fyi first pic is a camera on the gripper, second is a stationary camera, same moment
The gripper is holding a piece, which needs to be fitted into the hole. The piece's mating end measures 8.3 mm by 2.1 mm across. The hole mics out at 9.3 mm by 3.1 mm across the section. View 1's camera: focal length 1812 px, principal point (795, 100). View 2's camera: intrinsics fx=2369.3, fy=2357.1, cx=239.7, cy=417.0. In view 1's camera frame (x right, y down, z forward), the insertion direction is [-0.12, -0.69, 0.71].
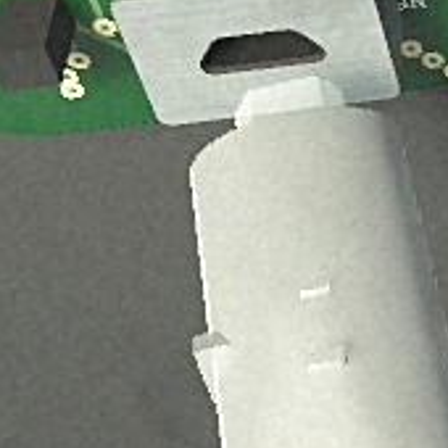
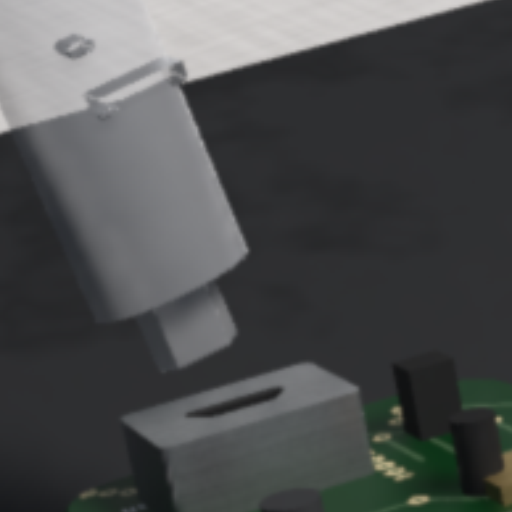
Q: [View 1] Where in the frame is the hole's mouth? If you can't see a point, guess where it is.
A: (260, 51)

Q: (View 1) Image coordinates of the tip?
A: (285, 91)

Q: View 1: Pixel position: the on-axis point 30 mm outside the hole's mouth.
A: (220, 342)

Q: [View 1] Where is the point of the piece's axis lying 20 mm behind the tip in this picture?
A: (318, 277)

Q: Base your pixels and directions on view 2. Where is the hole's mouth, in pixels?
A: (238, 403)

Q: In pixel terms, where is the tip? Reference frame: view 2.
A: (201, 354)

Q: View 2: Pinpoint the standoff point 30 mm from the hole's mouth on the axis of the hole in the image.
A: (174, 95)

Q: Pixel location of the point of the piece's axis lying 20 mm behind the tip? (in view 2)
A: (118, 162)

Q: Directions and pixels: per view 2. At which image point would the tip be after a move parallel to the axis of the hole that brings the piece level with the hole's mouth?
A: (213, 412)

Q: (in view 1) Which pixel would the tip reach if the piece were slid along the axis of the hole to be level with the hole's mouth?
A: (291, 42)

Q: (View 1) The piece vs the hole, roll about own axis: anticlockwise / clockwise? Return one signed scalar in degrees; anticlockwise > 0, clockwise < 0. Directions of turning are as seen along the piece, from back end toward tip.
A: -2

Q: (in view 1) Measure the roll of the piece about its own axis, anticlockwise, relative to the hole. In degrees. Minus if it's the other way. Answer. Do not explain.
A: -2

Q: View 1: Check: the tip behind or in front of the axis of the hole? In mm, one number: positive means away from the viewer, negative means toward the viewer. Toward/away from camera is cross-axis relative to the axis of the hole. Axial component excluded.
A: -1.4

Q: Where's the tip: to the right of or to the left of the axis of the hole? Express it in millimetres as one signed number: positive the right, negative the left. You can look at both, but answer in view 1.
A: 2.3

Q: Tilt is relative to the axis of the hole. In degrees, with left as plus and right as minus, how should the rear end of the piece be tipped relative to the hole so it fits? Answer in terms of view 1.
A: +11°

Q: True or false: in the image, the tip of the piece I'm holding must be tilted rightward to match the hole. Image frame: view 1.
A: True

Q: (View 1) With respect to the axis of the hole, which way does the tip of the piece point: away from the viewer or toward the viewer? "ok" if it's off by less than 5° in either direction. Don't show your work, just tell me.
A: ok

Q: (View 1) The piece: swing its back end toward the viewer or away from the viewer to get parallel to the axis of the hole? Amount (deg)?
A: 3° away
